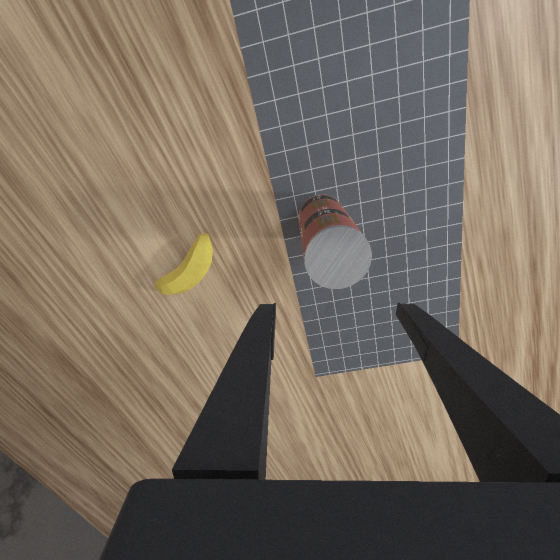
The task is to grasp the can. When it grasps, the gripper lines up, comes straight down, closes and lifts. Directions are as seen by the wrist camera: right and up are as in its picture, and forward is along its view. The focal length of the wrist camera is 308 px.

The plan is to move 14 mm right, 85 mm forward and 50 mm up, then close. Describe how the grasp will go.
It's held firmly, and lifts cleanly.
